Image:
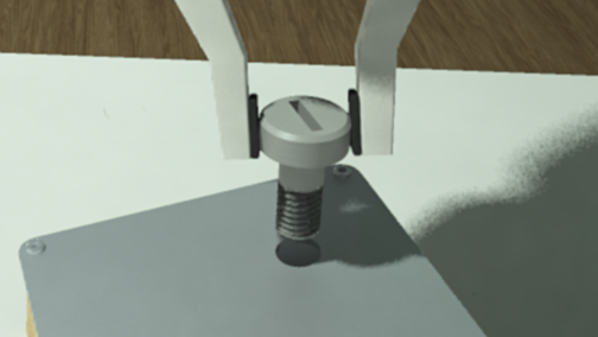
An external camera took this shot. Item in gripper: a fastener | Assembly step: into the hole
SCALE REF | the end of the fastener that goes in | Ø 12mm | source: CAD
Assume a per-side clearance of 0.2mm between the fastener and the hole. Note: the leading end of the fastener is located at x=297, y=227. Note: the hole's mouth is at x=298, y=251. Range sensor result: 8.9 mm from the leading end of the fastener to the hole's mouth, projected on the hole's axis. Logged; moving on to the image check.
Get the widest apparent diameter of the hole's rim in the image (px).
47 px

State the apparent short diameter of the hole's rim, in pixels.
31 px

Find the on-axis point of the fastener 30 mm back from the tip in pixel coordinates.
x=304, y=133

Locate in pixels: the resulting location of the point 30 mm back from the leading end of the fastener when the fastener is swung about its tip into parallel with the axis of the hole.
x=294, y=138

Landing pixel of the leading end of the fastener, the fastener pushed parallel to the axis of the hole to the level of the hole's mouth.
x=298, y=251

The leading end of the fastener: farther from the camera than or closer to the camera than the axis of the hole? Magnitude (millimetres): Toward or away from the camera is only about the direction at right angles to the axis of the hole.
Farther, 0.1 mm

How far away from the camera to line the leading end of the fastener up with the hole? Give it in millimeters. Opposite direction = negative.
-0.1

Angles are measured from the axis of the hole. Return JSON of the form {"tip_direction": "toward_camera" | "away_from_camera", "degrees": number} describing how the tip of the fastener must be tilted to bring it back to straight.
{"tip_direction": "away_from_camera", "degrees": 5}
